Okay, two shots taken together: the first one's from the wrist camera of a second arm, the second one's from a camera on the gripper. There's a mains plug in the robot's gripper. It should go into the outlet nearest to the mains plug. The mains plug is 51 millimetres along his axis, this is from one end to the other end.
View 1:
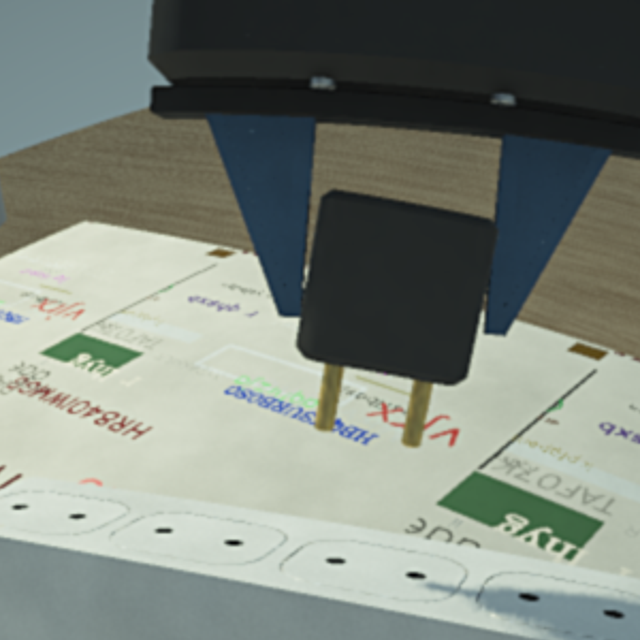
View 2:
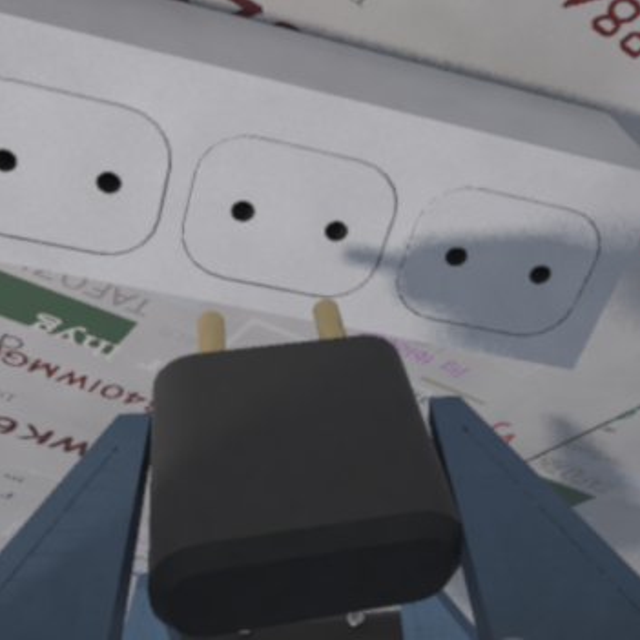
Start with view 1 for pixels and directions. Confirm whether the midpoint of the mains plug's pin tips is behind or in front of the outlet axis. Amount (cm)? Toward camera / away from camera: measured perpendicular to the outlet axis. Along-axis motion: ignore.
In front, 0.08 cm
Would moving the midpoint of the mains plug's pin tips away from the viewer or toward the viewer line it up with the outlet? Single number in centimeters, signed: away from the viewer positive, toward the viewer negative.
+0.08
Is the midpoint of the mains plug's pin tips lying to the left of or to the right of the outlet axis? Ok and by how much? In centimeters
Left, 0.43 cm
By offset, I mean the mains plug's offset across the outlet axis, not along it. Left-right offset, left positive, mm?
4.3 mm
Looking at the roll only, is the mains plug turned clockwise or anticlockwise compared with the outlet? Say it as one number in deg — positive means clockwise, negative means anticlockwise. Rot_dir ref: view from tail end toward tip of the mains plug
-16
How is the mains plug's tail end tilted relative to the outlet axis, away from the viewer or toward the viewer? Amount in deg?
Toward, 2°
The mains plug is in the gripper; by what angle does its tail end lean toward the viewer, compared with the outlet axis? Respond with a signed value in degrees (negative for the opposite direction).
+2
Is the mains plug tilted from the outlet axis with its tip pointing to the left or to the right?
Left
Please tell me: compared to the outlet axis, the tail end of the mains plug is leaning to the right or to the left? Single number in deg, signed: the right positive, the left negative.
+6
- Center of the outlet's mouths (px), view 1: [375, 568]
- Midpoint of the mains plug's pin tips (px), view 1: [367, 437]
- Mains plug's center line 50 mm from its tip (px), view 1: [410, 208]
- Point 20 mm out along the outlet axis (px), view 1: [383, 482]
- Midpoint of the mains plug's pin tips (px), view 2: [268, 313]
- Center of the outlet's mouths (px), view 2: [290, 221]
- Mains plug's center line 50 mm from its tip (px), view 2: [312, 578]
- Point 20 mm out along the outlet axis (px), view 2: [292, 276]
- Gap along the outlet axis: 2.99 cm
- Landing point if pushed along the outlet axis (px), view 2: [268, 225]
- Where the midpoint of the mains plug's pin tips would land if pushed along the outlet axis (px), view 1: [356, 567]
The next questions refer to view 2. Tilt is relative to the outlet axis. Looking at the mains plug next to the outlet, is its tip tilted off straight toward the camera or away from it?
Its tip is tilted off toward the camera.
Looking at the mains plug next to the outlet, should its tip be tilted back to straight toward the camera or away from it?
Its tip should be tilted back away from the camera.
